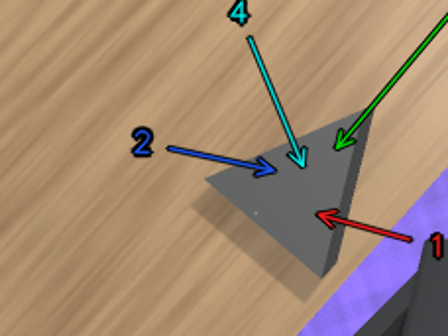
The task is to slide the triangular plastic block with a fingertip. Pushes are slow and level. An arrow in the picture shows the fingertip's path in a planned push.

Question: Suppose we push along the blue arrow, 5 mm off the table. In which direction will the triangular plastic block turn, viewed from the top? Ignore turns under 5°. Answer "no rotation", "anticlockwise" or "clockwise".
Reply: anticlockwise
